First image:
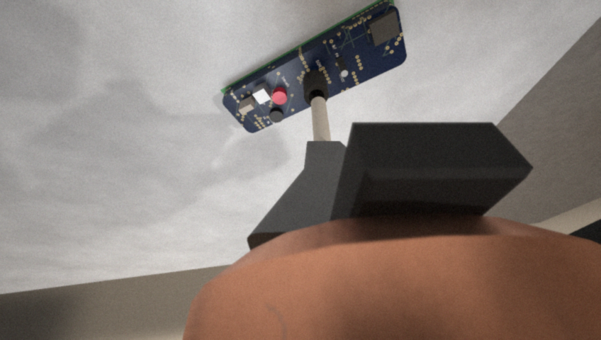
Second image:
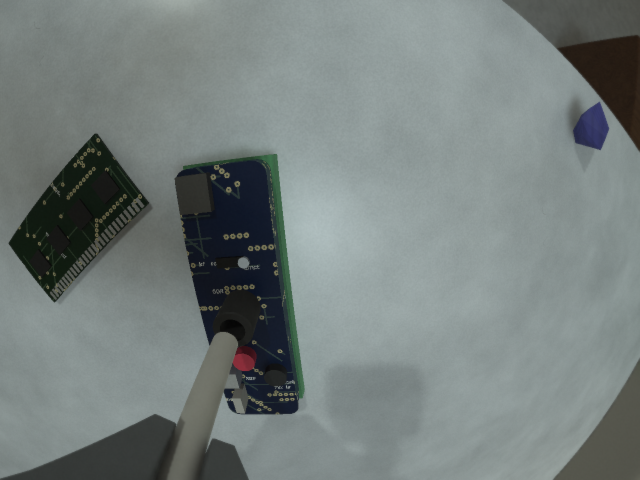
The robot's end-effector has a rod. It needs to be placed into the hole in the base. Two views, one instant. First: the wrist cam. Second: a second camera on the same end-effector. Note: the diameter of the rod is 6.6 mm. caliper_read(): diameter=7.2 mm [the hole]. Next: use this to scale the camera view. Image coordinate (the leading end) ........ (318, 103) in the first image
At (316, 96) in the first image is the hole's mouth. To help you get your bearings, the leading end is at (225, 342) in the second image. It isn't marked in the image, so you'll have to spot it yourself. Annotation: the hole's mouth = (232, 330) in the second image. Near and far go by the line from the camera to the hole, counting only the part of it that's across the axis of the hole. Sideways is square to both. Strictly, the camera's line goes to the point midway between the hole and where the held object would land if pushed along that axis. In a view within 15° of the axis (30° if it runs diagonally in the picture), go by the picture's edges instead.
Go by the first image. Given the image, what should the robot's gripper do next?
It's lined up and straight, so guide it straight in.
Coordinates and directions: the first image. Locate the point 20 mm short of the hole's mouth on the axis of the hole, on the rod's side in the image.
(320, 123)
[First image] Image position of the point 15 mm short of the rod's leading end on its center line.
(320, 124)
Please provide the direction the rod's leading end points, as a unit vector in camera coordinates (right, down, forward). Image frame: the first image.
[-0.01, -0.76, 0.65]
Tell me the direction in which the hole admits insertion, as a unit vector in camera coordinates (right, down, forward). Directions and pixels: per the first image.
[-0.03, -0.75, 0.66]
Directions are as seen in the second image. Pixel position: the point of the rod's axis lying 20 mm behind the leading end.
(205, 397)
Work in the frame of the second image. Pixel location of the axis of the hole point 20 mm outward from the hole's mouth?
(213, 377)
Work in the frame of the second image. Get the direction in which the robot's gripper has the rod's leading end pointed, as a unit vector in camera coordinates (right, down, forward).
[-0.03, -0.30, 0.95]
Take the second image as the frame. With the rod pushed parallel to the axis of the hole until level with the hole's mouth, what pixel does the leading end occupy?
(230, 329)
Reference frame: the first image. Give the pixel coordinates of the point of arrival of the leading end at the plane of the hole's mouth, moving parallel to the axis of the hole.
(317, 95)
